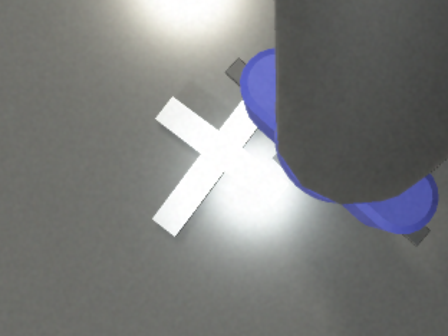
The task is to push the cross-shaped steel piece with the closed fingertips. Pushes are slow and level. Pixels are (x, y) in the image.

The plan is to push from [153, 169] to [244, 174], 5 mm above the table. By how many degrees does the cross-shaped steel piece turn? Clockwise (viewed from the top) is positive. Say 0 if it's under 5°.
-30
